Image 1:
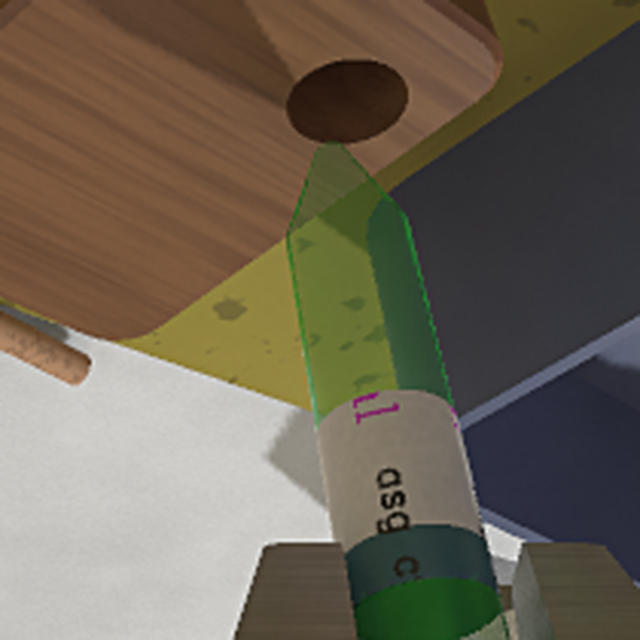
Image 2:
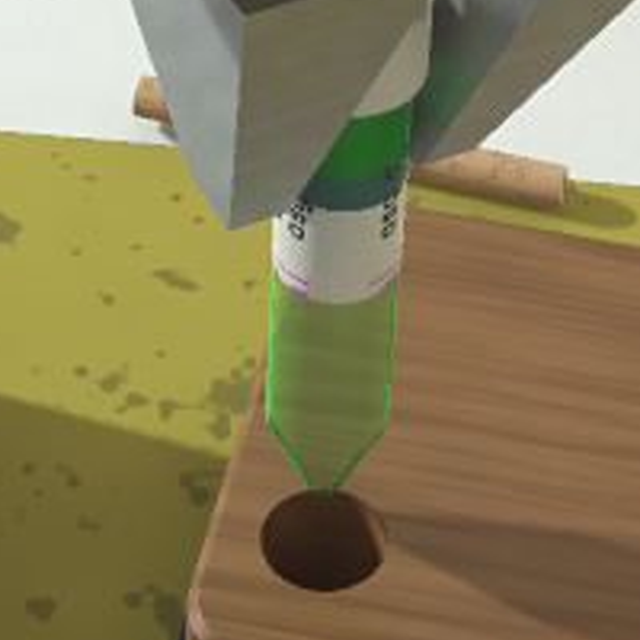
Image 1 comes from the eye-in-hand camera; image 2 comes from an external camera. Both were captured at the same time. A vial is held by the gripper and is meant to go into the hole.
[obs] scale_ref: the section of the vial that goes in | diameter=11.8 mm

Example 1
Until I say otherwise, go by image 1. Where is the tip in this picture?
(330, 151)
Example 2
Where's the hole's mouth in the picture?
(347, 103)
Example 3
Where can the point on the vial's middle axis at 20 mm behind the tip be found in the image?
(363, 316)
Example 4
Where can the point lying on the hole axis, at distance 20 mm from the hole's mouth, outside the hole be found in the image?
(383, 263)
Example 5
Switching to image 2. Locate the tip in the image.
(323, 484)
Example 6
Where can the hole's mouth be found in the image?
(324, 539)
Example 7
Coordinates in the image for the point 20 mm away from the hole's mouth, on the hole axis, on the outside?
(332, 397)
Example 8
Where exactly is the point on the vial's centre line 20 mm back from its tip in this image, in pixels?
(331, 341)
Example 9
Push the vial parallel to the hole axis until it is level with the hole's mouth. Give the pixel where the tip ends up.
(322, 505)
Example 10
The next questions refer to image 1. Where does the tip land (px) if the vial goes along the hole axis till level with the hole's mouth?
(325, 129)
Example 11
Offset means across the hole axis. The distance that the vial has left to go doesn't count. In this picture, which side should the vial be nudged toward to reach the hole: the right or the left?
It should be nudged toward the right.
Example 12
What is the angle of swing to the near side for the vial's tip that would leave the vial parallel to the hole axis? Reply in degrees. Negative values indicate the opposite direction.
0
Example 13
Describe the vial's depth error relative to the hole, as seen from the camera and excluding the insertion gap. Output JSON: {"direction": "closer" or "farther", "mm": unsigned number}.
{"direction": "farther", "mm": 3.2}
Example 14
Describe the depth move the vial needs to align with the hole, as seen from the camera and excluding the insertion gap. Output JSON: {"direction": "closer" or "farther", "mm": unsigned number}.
{"direction": "closer", "mm": 3.2}
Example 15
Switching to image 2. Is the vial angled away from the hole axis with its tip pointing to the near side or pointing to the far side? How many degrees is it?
0°
